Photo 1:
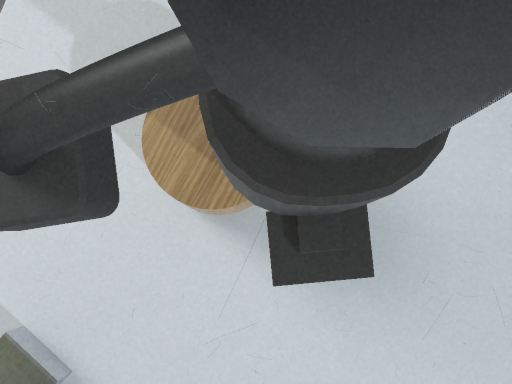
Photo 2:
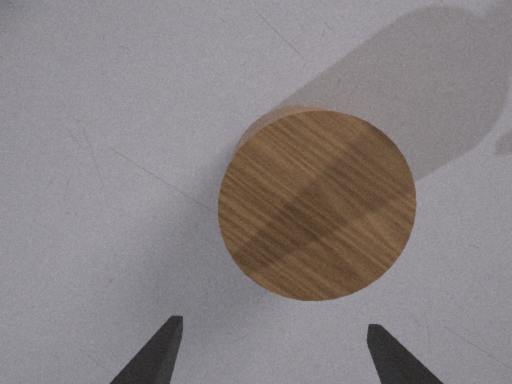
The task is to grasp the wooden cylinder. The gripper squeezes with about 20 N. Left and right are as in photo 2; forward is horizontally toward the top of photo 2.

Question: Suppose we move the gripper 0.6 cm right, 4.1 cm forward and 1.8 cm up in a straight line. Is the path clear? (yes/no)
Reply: yes
